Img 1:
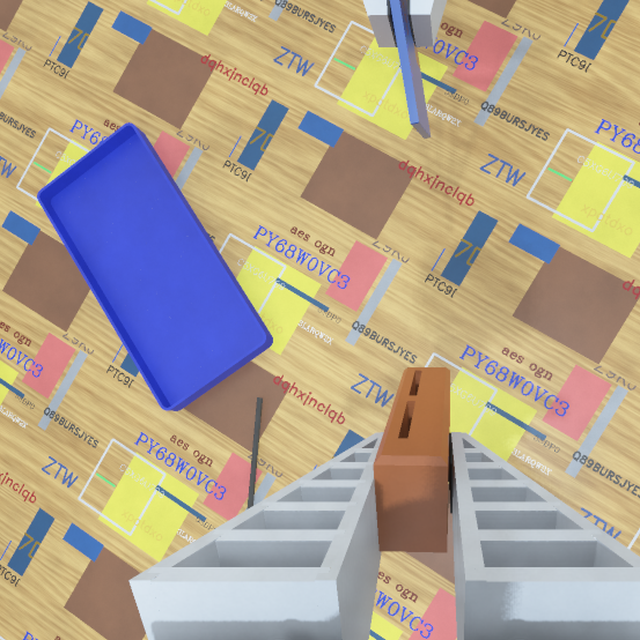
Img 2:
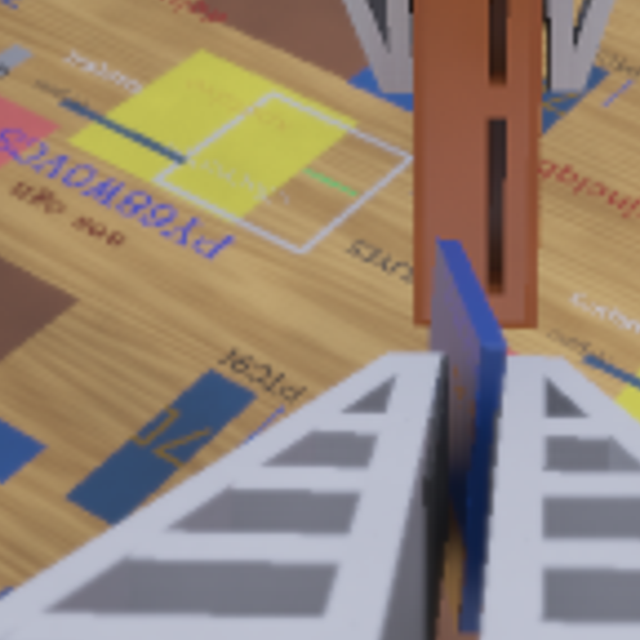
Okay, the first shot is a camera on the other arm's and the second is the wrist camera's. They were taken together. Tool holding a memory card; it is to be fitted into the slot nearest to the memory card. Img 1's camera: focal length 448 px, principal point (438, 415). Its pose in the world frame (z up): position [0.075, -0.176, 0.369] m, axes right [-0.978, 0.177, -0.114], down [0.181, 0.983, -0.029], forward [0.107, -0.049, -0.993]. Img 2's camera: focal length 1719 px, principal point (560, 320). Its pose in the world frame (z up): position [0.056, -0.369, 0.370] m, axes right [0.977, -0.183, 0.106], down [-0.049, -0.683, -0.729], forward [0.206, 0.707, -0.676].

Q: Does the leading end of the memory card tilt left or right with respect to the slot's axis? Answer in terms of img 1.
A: Right

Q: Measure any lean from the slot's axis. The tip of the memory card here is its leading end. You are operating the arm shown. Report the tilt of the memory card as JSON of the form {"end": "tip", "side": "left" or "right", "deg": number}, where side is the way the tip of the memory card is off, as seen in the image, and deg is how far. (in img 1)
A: {"end": "tip", "side": "right", "deg": 10}

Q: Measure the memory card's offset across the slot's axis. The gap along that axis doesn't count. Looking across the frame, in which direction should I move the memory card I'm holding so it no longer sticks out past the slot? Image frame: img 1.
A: To the left.

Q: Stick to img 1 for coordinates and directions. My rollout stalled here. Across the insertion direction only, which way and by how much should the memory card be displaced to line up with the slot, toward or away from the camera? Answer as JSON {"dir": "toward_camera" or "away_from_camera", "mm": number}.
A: {"dir": "away_from_camera", "mm": 1.9}

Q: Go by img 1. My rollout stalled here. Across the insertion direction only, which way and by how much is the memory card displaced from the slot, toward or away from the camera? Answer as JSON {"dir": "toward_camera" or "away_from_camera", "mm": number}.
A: {"dir": "toward_camera", "mm": 1.9}
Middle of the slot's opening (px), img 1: (415, 382)
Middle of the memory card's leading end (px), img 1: (421, 131)
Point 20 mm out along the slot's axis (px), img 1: (414, 321)
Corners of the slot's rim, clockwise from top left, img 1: (415, 370), (422, 370), (416, 395), (408, 395)
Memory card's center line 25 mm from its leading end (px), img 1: (402, 11)
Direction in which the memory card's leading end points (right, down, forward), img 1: [0.17, 0.90, 0.40]
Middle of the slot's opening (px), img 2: (495, 208)
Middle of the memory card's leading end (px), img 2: (438, 361)
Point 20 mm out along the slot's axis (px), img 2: (490, 246)
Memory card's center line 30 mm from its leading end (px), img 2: (478, 483)
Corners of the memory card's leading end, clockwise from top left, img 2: (436, 238), (458, 239), (440, 479), (418, 479)
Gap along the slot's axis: 70.1 mm
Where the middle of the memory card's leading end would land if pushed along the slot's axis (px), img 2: (471, 195)
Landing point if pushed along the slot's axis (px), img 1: (425, 384)

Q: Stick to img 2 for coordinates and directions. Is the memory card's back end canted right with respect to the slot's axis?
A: Yes

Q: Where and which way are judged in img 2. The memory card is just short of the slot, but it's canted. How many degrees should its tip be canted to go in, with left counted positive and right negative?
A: -10°
